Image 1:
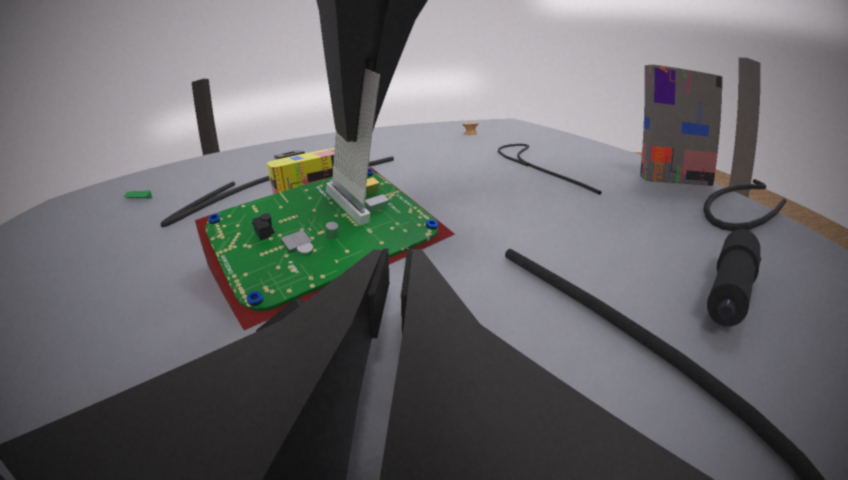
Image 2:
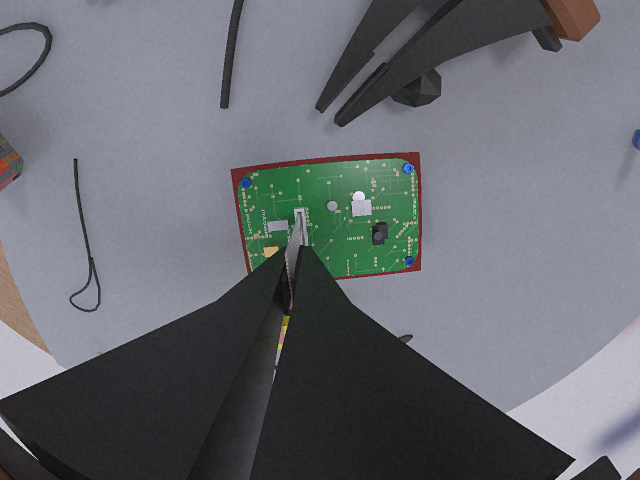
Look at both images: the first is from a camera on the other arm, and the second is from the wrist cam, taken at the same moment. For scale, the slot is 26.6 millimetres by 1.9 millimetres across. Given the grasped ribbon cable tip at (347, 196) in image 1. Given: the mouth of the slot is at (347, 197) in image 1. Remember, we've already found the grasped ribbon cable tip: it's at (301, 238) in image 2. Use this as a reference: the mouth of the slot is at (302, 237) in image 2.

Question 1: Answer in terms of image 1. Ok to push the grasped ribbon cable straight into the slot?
Yes. It's lined up and straight, so push it straight in.
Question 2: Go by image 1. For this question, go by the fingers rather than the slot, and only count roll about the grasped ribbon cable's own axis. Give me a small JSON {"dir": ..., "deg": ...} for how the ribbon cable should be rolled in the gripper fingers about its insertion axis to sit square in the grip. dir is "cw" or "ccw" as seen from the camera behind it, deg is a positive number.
{"dir": "cw", "deg": 5.6}
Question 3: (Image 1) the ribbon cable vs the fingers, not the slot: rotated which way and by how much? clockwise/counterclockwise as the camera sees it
counterclockwise, 5.6°
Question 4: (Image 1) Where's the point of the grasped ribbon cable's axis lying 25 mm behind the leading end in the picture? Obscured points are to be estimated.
(351, 146)
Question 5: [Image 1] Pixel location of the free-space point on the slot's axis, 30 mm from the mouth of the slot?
(352, 136)
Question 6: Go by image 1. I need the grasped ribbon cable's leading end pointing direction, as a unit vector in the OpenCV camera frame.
[-0.18, 0.76, 0.63]
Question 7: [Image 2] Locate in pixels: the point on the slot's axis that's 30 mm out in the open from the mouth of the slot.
(298, 258)
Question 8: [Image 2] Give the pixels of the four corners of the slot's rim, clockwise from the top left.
(297, 212), (301, 211), (306, 262), (303, 262)
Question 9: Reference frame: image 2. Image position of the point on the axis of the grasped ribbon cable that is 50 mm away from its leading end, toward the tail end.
(293, 281)
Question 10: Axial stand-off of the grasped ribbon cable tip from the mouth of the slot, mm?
0.2 mm
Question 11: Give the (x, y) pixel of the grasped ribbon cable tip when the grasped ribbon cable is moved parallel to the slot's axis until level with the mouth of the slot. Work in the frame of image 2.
(301, 237)
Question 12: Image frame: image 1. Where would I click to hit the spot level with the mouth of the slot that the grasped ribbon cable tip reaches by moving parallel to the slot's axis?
(347, 197)
